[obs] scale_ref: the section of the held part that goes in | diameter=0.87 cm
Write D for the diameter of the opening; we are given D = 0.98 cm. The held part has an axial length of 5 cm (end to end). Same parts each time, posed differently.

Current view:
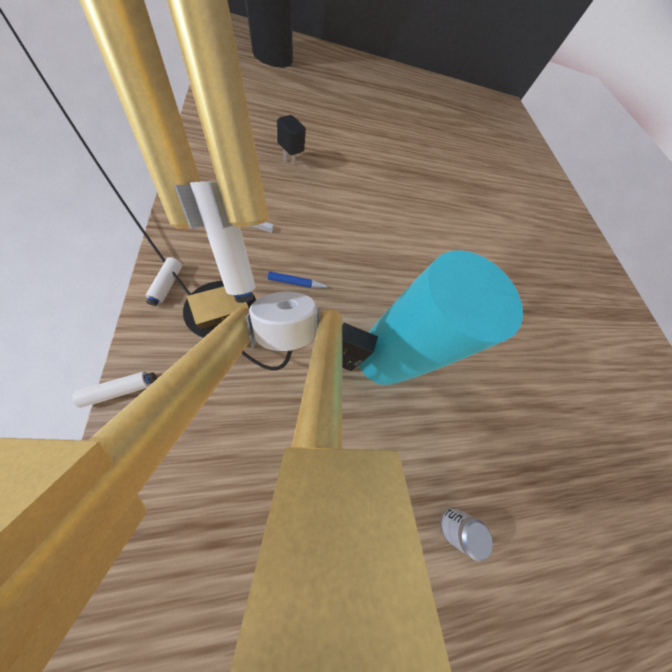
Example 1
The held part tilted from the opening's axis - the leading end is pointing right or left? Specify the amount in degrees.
right, 4°

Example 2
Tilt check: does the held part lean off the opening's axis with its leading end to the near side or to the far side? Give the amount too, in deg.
near side, 4°
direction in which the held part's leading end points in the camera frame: [0.05, 0.84, 0.54]

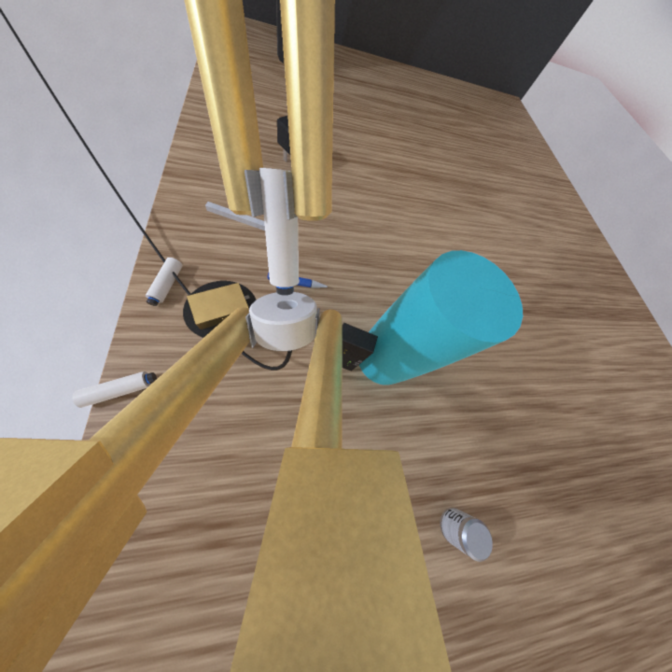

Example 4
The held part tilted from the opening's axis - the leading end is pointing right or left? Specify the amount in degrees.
left, 3°

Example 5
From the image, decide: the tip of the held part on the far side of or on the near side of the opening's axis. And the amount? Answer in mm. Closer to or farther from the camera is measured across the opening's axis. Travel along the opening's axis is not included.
0 mm

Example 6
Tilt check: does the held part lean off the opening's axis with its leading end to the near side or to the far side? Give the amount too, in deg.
near side, 1°
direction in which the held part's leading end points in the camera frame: [-0.08, 0.82, 0.56]

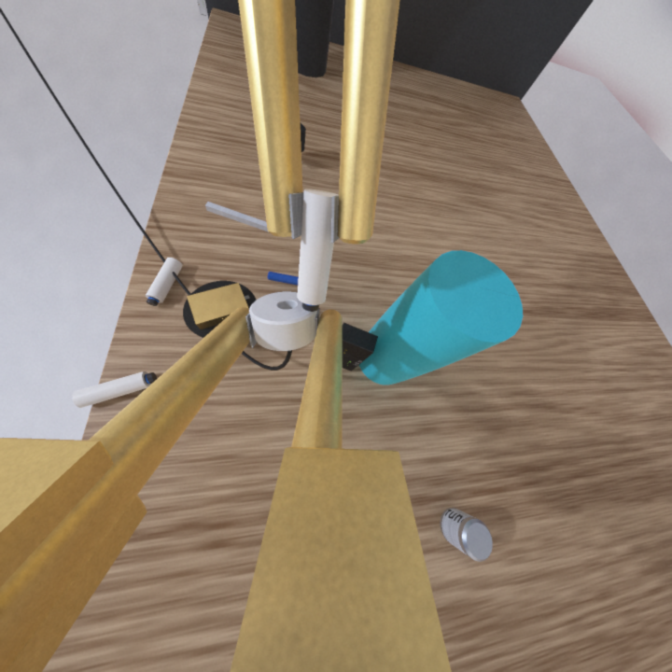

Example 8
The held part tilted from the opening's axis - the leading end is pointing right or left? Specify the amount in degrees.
left, 7°

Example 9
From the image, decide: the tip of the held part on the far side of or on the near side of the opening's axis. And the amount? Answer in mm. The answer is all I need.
near side, 5 mm

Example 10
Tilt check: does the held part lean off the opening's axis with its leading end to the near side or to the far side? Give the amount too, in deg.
far side, 4°
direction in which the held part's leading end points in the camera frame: [-0.16, 0.78, 0.61]

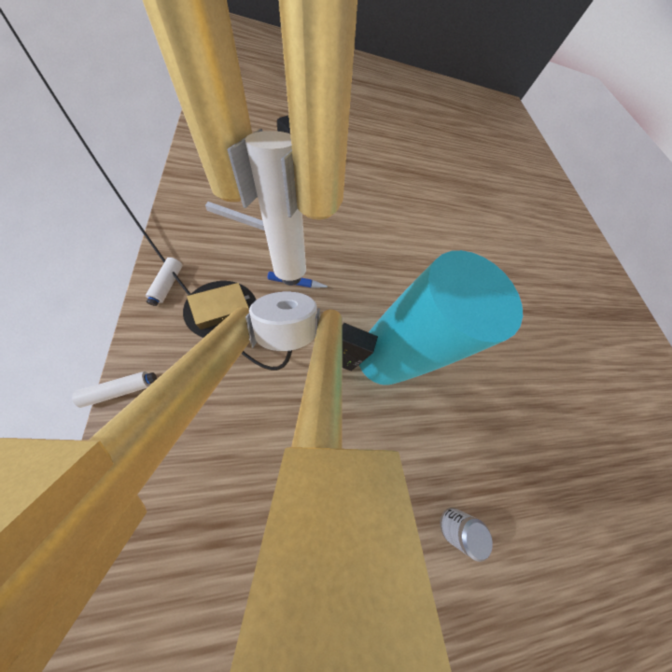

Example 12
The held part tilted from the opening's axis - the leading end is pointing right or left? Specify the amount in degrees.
right, 3°

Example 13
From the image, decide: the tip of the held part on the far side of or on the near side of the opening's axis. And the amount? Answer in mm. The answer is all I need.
near side, 8 mm

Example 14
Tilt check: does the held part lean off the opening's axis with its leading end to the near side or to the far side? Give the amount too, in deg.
far side, 20°
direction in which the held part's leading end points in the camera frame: [-0.05, 0.56, 0.83]

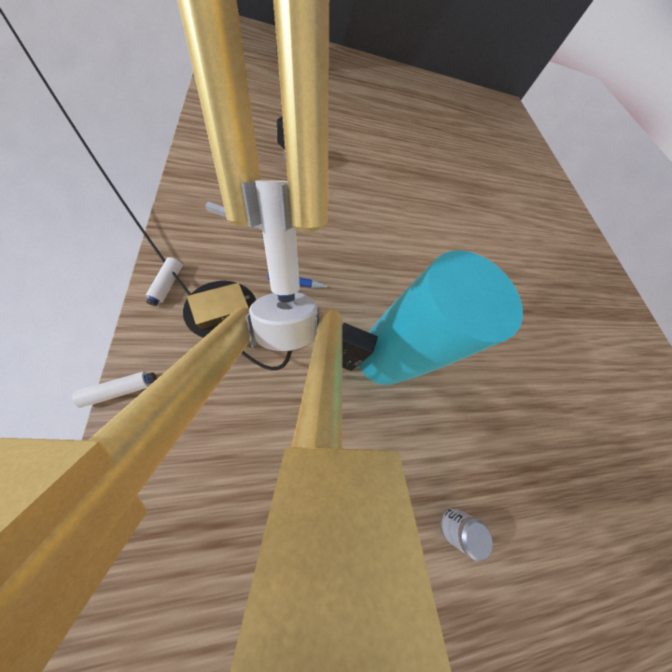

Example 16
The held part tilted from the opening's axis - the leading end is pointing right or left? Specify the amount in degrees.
0°

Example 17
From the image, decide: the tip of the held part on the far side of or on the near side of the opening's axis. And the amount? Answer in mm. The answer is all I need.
0 mm

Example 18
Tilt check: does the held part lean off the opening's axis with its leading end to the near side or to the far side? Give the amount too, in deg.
0°
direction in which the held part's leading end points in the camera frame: [-0.03, 0.81, 0.59]

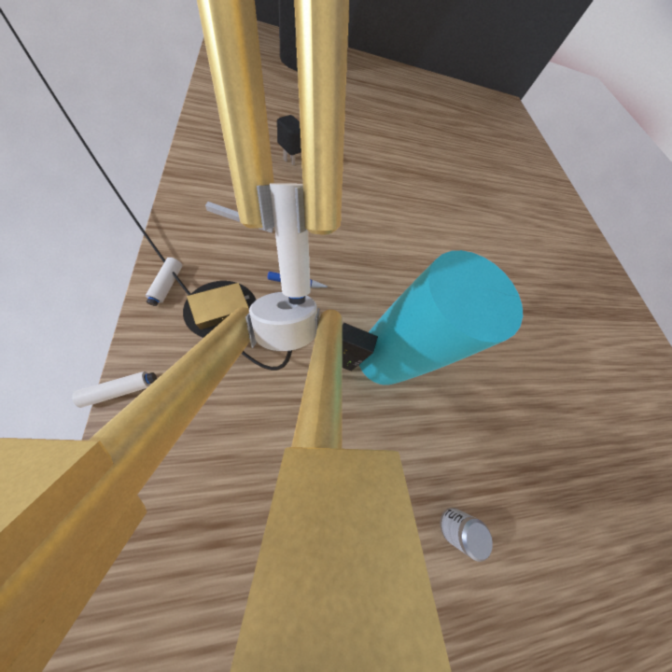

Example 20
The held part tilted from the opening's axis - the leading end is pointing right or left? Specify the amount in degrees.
0°

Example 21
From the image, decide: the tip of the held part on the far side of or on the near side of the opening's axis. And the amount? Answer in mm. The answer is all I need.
near side, 2 mm

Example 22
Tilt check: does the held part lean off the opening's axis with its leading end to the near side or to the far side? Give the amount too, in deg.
0°
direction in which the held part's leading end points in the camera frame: [-0.03, 0.81, 0.58]

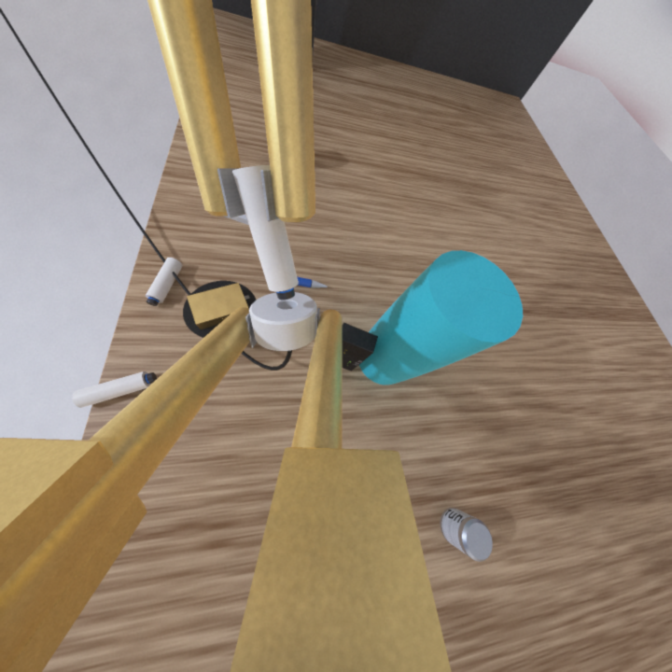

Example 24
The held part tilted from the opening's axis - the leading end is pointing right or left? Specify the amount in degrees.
right, 8°

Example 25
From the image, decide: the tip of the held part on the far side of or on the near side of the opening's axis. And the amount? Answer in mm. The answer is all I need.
near side, 6 mm

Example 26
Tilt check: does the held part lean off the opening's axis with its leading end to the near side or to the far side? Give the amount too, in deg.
near side, 4°
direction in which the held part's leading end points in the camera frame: [0.13, 0.83, 0.55]

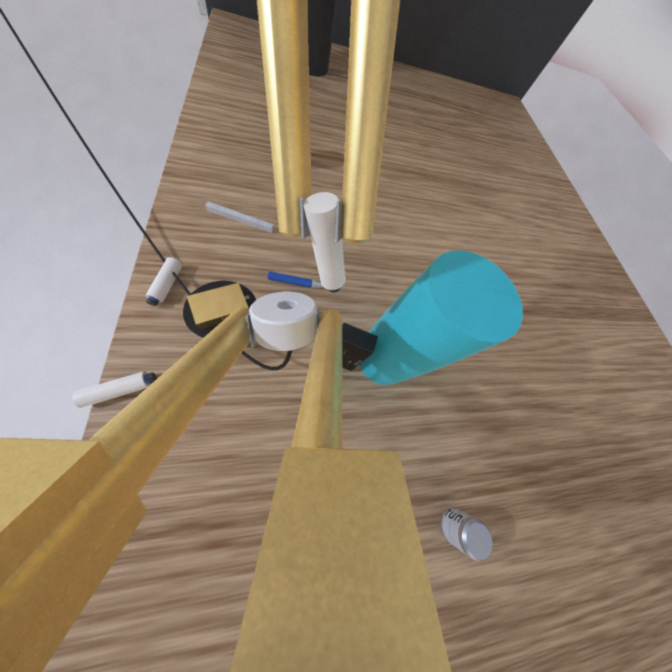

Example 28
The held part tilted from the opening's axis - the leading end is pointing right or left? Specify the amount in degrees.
right, 9°

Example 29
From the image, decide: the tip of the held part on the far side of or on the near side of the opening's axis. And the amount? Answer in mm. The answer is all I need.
far side, 17 mm

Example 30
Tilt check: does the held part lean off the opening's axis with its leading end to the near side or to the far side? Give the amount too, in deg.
far side, 24°
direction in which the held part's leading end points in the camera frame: [0.10, 0.48, 0.87]
